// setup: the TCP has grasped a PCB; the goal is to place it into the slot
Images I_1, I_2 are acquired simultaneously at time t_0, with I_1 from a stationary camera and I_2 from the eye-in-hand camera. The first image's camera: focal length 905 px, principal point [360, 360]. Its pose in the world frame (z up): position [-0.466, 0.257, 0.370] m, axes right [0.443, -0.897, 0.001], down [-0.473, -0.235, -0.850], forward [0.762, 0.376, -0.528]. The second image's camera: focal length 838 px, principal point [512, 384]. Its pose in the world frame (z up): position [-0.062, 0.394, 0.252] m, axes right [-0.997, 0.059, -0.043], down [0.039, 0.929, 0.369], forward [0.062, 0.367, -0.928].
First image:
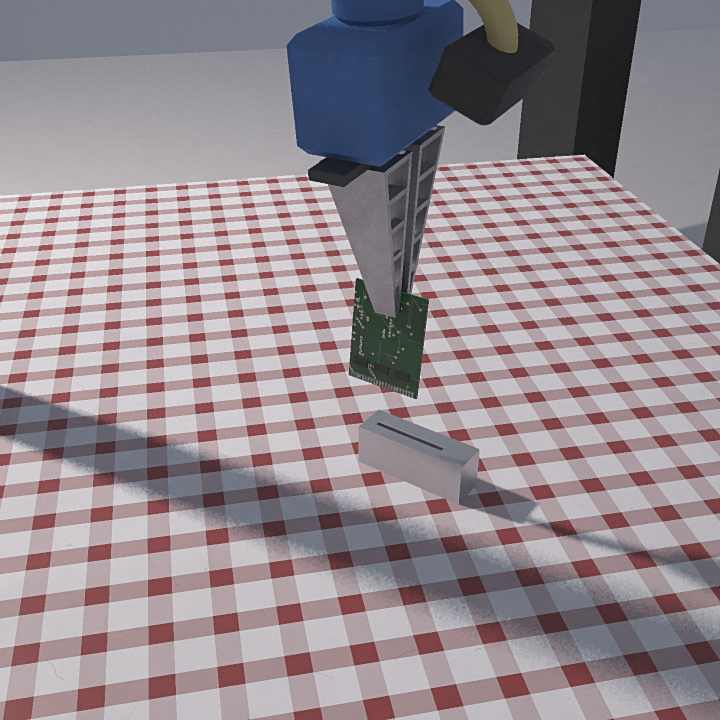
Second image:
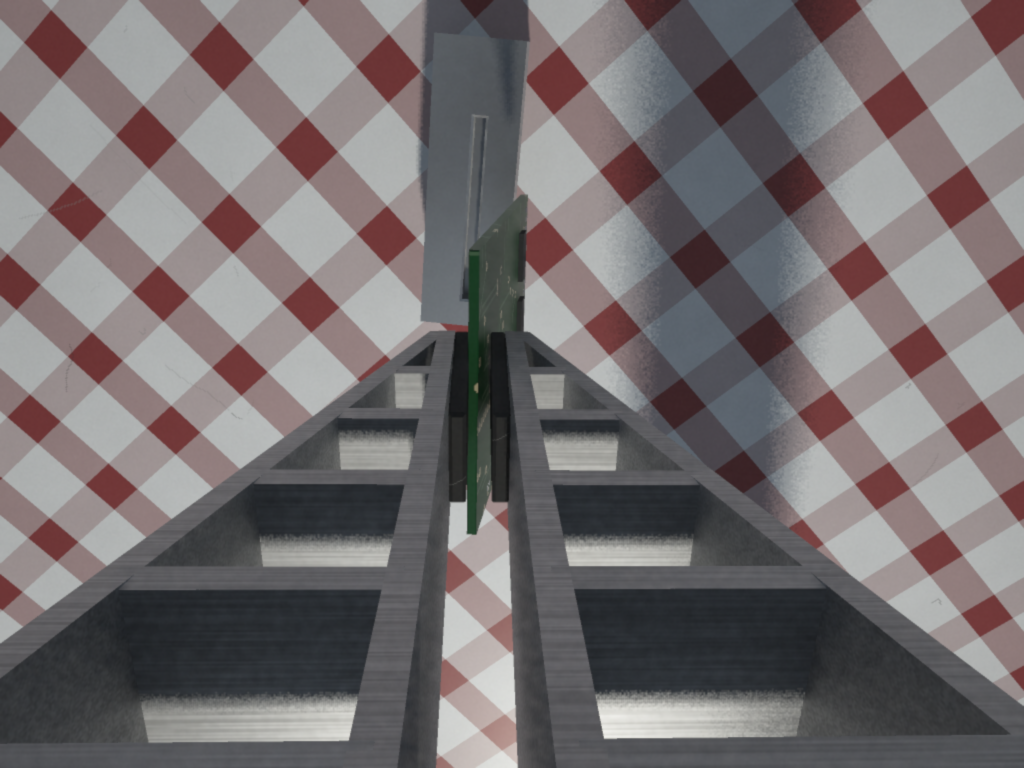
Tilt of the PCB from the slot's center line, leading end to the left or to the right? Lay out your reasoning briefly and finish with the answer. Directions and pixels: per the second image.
Leading end at [521, 300]
50 mm back along its center line: [487, 371]
If it were straight, that would be at [511, 381]
The difference has a component of 24.6 px to the left
At about 5.87 px/mm, that's 24.6 / 5.87 = 4.2 mm
Its tail end leans asin(4.2 / 50) = 5° that way, so its leading end points to the right
Answer: right
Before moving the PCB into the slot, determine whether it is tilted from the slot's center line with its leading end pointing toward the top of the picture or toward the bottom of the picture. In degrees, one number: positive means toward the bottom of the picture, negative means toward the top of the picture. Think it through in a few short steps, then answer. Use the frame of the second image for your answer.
Leading end at [521, 300]
50 mm back along its center line: [487, 371]
If it were straight, that would be at [511, 381]
The difference has a component of 9.1 px toward the top of the picture
At about 5.48 px/mm, that's 9.1 / 5.48 = 1.7 mm
Its tail end leans asin(1.7 / 50) = 2° that way, so its leading end points toward the bottom of the picture
Answer: 2
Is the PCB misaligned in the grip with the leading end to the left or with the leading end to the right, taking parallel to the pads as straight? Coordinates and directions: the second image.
right
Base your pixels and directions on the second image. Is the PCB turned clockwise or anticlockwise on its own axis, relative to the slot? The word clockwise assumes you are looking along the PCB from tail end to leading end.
anticlockwise
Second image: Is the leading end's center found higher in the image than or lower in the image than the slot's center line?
lower
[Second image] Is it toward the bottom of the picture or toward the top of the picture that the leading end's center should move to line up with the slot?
up
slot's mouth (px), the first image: [409, 435]
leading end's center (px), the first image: [382, 386]
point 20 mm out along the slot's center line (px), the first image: [410, 409]
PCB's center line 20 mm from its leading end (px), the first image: [385, 357]
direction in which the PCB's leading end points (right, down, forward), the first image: [-0.07, 0.88, 0.48]
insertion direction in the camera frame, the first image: [0.00, 0.85, 0.53]
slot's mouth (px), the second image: [473, 212]
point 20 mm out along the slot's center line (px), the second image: [466, 227]
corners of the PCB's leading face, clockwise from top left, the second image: [520, 196], [528, 196], [521, 395], [515, 395]
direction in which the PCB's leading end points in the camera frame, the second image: [0.13, -0.34, 0.93]
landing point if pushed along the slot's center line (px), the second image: [526, 258]
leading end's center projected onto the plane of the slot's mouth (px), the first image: [381, 441]
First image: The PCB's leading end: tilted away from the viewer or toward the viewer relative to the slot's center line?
toward
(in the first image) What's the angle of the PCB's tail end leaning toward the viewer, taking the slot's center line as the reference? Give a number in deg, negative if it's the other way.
-3
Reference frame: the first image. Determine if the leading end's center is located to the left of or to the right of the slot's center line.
left
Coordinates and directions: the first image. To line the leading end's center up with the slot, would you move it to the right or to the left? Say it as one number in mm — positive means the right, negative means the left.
17.4
